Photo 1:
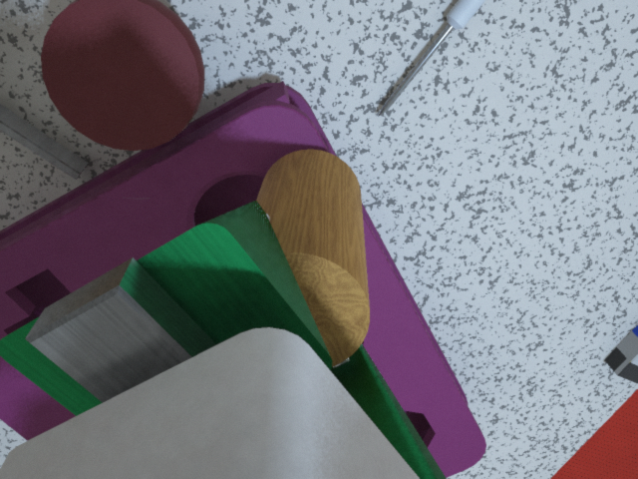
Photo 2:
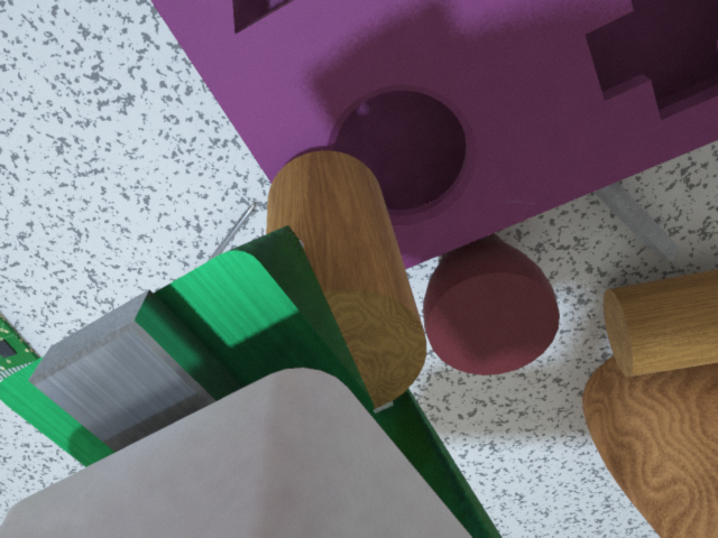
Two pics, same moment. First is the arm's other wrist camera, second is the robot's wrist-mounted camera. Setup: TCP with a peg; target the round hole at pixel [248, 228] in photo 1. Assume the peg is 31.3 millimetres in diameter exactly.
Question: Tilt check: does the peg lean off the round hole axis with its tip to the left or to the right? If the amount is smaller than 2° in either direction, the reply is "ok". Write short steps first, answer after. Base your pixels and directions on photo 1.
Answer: Tip at (311, 197)
30 mm back along its center line: (305, 243)
If it were straight, that would be at (319, 243)
The difference has a component of 14.4 px to the left
At about 3.8 px/mm, that's 14.4 / 3.8 = 3.8 mm
Its rear end leans asin(3.8 / 30) = 7° that way, so its tip points to the right
Answer: Right

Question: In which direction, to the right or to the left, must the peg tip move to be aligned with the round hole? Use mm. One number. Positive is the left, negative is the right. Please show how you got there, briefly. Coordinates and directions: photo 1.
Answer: Tip at (311, 197), round hole at (248, 228)
Gap along the axis ≈ 3.5 mm
Pushed straight in, it lands at (310, 193)
Its miss has a component of 63.4 px to the right
Scale that way ≈ 3.12 px/mm
Offset = 63.4 / 3.12 = 20.3 mm
Answer: 20.3

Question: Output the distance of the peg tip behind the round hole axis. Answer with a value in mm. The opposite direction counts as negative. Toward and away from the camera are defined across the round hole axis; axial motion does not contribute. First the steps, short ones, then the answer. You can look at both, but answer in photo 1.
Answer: Photo 1: tip at (311, 197), round hole at (248, 228)
Photo 2: tip at (325, 204), round hole at (400, 160)
Let g be the gap along the axis, d the offset away from photo 1's camera, and s the offset to the right in photo 1
s ≈ 20.3 mm
In photo 1 it looks -11.0 mm out along the axis: 0.46 g + 0.88 d - 0.11 s = -11.0
In photo 2 it looks 9.8 mm out along the axis: 0.4 g - 0.91 d - 0.11 s = 9.8
Solving: g = 3.4 mm, d = -11.7 mm
Answer: -11.7

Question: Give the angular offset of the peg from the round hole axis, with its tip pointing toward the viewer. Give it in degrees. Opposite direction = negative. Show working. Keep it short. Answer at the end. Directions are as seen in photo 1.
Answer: Tip at (311, 197)
30 mm back along its center line: (305, 243)
If it were straight, that would be at (319, 243)
The difference has a component of 0.2 px toward the viewer
At about 3.33 px/mm, that's 0.2 / 3.33 = 0.1 mm
Its rear end leans asin(0.1 / 30) = 0° that way
Answer: 0
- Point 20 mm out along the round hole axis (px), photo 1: (246, 259)
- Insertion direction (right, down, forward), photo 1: [-0.10, -0.48, 0.87]
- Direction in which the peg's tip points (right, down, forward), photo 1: [0.03, -0.48, 0.87]
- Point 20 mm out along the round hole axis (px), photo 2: (403, 193)
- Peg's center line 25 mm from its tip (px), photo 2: (331, 253)
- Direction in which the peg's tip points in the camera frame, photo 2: [-0.11, -0.56, 0.82]
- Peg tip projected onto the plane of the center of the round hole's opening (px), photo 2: (326, 198)
